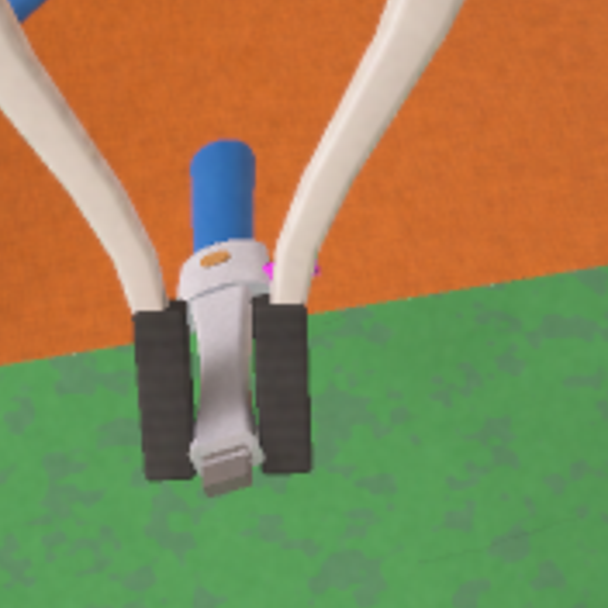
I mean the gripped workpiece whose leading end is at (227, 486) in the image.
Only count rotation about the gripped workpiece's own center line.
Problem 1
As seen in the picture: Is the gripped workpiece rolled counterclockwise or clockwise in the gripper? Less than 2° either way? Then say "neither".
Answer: counterclockwise
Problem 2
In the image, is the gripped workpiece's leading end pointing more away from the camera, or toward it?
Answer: toward
